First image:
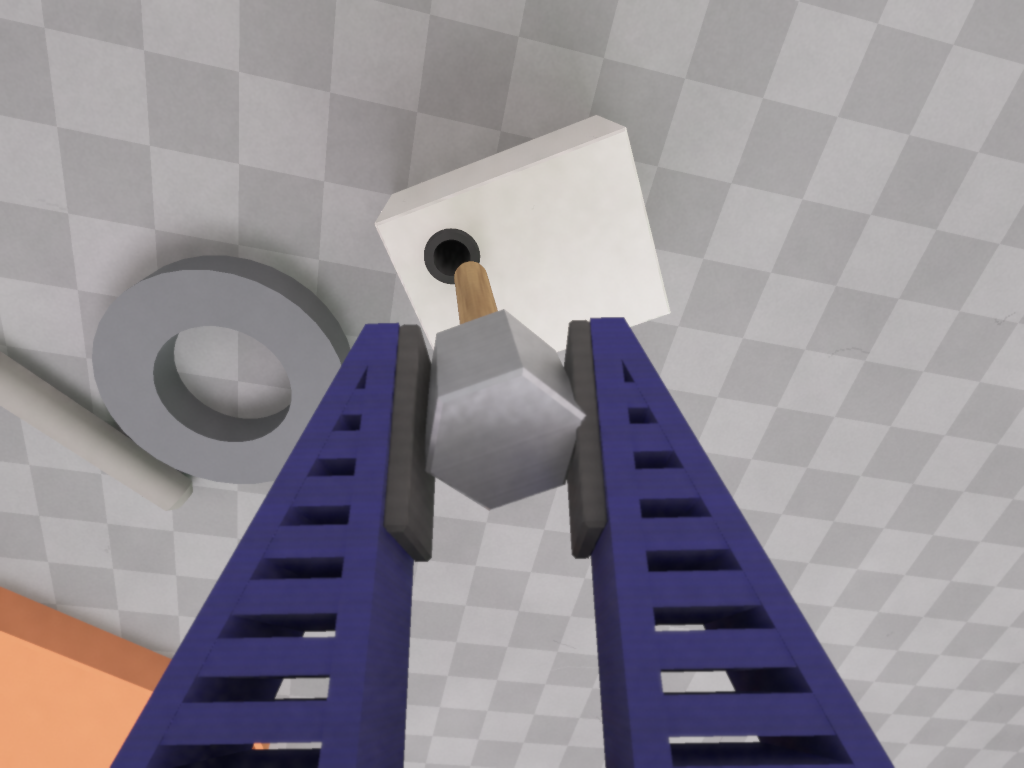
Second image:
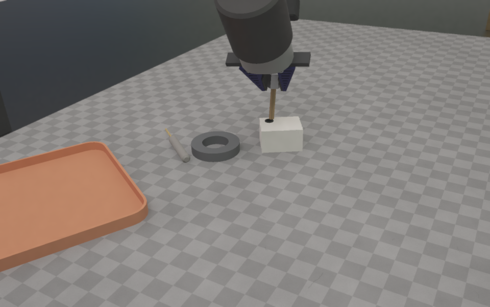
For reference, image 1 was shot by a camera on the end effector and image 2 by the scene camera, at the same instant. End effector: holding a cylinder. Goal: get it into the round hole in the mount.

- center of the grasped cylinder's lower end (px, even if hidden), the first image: [470, 277]
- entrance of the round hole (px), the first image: [451, 258]
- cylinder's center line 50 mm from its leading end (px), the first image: [499, 415]
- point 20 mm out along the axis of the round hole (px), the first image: [448, 295]
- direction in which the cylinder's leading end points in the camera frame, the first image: [-0.12, -0.45, 0.88]
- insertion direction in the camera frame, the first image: [-0.06, -0.47, 0.88]
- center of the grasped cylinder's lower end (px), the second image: [271, 118]
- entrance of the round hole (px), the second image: [269, 120]
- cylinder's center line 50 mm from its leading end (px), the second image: [274, 77]
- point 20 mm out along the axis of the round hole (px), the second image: [269, 104]
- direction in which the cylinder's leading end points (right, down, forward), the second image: [-0.04, 0.88, 0.48]
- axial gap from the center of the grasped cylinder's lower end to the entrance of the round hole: 3.5 mm
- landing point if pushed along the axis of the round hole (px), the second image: [271, 121]
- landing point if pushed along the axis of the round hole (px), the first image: [470, 271]

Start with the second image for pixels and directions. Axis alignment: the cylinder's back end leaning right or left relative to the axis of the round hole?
right

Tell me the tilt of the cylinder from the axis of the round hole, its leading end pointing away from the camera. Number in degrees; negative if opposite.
0

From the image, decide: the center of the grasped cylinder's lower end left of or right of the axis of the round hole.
right

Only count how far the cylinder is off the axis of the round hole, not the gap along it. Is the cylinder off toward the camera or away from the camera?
toward the camera

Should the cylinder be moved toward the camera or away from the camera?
away from the camera

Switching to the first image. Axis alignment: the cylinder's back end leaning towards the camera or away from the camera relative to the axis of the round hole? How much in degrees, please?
towards, 1°
